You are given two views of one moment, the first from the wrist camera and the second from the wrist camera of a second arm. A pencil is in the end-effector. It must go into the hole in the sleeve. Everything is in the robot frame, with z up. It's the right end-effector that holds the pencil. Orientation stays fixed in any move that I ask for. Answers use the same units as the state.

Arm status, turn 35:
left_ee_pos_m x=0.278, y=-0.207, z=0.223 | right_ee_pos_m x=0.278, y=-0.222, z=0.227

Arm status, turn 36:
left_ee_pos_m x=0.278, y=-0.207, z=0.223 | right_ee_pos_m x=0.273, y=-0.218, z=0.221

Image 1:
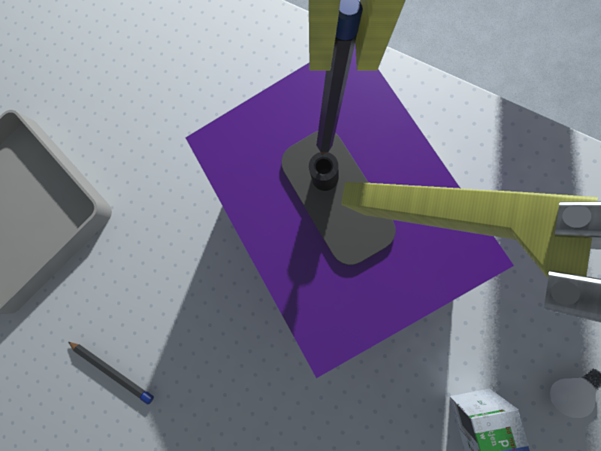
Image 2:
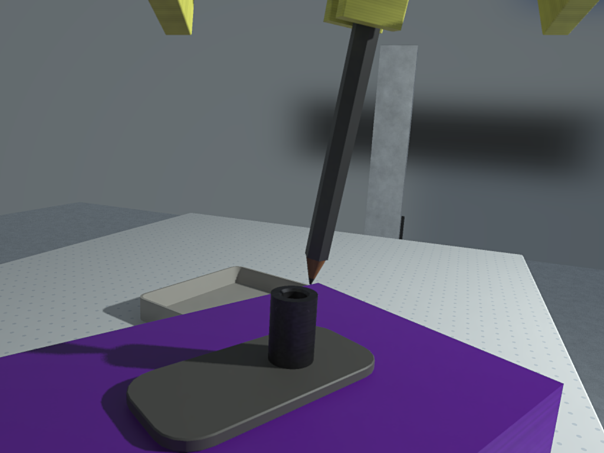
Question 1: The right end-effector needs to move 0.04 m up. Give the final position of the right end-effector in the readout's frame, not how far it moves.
x=0.273, y=-0.218, z=0.261
